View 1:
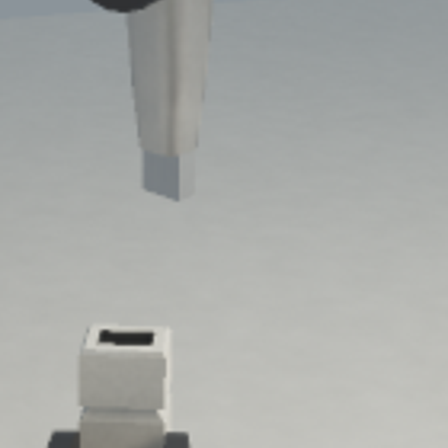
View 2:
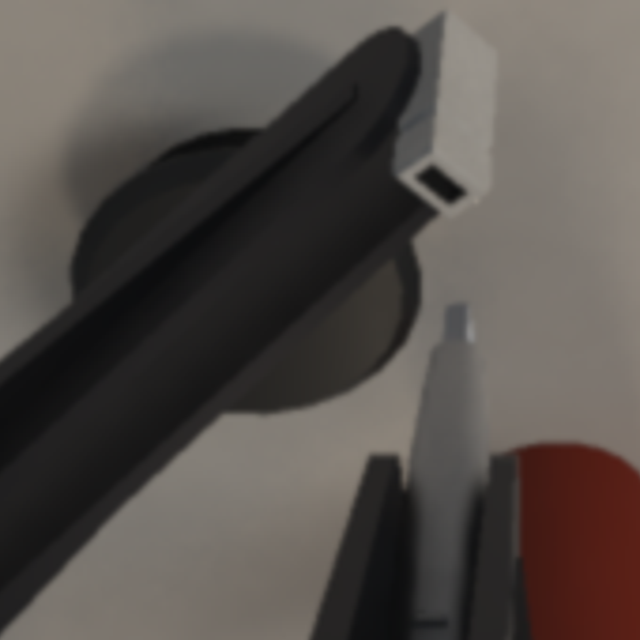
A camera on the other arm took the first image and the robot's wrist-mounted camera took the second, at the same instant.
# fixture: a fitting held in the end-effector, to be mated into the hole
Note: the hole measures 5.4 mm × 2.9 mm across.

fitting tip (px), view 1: [168, 192]
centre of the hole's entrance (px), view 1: [126, 338]
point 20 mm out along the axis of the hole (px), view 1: [126, 140]
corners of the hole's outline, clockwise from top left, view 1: [100, 330], [155, 332], [152, 346], [96, 344]
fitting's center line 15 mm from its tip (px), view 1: [169, 40]
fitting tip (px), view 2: [460, 320]
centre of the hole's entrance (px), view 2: [441, 184]
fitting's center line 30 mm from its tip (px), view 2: [440, 615]
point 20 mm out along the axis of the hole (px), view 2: [427, 340]
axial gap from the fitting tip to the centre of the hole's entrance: 0.0150 m
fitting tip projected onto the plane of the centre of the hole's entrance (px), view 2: [468, 207]
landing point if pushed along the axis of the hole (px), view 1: [167, 339]
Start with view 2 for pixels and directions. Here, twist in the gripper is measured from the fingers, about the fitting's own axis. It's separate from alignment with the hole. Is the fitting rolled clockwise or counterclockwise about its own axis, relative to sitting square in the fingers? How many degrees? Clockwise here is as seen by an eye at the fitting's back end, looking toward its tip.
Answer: counterclockwise, 4.8 degrees
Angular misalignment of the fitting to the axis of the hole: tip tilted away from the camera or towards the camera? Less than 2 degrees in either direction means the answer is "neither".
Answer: neither
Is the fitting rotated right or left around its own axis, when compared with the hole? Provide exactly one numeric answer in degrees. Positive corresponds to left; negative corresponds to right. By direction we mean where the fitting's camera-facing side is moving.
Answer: -37.3
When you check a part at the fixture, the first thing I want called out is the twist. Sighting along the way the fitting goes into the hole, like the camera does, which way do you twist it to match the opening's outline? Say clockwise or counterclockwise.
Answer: counterclockwise
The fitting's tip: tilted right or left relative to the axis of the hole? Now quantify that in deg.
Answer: 0.0 degrees
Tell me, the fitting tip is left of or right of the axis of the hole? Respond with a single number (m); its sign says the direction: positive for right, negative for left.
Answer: 0.0029
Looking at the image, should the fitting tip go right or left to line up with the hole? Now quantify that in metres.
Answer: left, 0.0029 m
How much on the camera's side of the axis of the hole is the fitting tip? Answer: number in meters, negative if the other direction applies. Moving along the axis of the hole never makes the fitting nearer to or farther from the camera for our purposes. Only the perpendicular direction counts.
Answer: -0.0028
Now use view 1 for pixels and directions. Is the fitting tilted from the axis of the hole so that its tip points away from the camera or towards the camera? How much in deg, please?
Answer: 0.0 degrees
